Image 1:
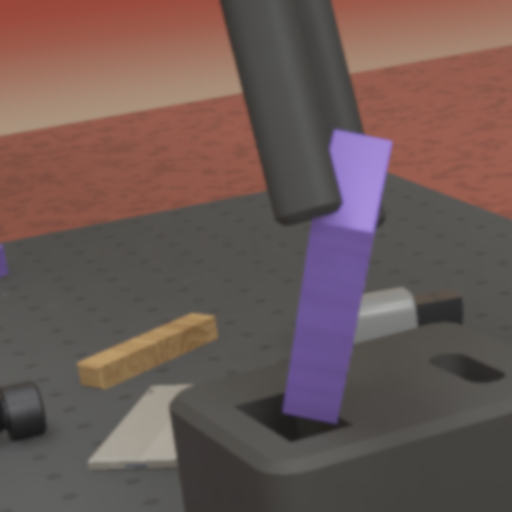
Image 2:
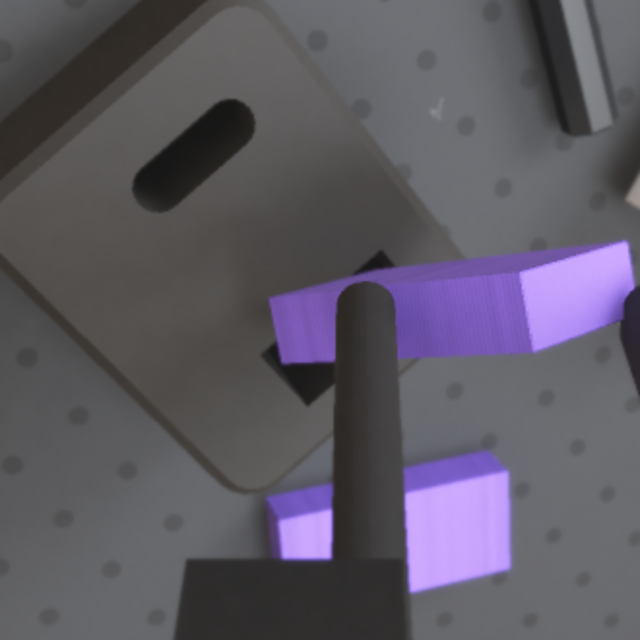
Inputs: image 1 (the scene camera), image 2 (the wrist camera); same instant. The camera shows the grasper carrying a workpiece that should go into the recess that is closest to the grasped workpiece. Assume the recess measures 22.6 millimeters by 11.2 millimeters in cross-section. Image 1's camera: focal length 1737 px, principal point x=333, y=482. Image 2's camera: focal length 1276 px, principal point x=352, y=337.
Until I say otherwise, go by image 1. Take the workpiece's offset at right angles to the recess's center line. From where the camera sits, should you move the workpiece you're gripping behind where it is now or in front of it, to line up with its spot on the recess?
In front
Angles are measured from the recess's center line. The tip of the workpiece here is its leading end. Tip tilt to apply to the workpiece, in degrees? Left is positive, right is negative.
-10.8°
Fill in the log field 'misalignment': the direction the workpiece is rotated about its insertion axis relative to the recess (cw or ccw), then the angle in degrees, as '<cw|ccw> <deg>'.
cw 35.7
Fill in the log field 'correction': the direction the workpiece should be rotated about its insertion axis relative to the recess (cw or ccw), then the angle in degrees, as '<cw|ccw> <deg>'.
ccw 35.7
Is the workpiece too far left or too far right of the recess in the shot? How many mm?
Right, 5 mm
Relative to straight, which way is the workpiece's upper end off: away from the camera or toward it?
Its upper end is off toward the camera.
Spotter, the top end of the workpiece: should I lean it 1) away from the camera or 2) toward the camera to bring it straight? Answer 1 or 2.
1
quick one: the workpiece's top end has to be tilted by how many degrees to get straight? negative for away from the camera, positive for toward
-30.7°
